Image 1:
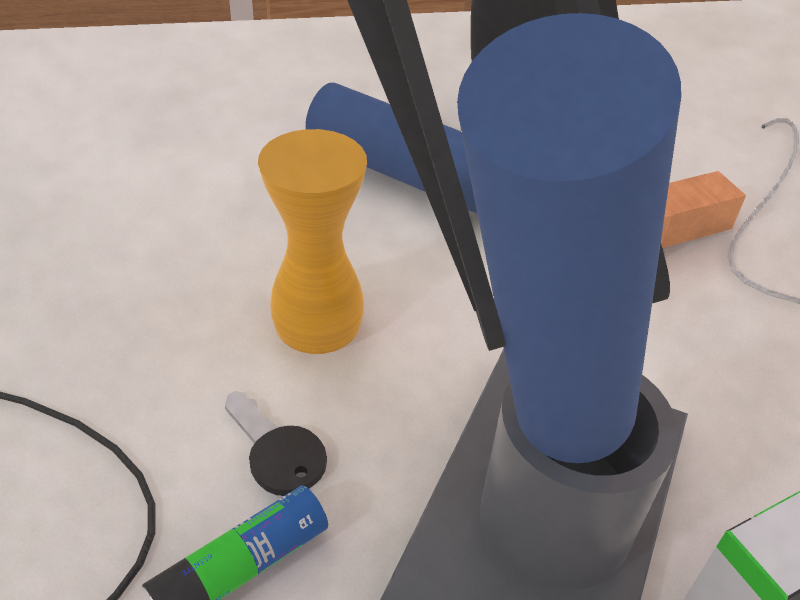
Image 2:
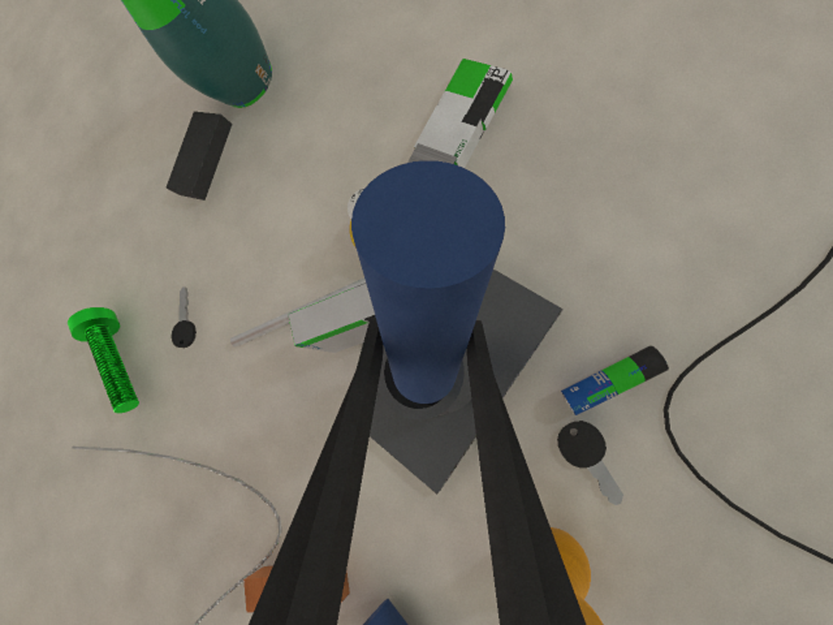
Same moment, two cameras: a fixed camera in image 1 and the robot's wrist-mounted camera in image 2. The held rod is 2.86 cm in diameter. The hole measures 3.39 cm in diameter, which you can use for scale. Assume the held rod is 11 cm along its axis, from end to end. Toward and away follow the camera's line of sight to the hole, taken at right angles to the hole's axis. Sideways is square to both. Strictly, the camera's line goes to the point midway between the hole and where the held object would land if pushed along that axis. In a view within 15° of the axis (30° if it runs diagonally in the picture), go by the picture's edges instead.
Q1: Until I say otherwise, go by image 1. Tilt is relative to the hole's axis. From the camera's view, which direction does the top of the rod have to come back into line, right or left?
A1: Right

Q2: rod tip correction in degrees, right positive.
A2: -7

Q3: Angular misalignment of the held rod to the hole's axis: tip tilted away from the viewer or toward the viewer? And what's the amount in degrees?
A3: away, 20°

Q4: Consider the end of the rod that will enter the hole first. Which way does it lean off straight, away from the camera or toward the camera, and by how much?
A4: Away from the camera, 20°

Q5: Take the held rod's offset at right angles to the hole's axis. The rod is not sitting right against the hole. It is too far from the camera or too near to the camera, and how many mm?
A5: Too near to the camera, by 2.4 mm.
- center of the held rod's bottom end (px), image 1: (575, 405)
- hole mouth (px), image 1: (589, 417)
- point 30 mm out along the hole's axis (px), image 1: (617, 334)
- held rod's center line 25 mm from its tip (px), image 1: (574, 362)
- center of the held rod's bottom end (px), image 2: (424, 371)
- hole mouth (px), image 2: (417, 371)
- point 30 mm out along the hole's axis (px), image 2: (395, 368)
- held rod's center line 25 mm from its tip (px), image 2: (424, 354)
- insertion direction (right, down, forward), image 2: [0.30, 0.16, 0.94]
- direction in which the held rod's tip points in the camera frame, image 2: [0.01, 0.38, 0.93]
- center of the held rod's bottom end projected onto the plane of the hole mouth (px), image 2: (427, 372)
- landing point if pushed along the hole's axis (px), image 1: (571, 419)

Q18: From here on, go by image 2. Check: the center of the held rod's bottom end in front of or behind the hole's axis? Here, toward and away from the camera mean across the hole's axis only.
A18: in front

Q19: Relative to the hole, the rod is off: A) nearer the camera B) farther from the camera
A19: A
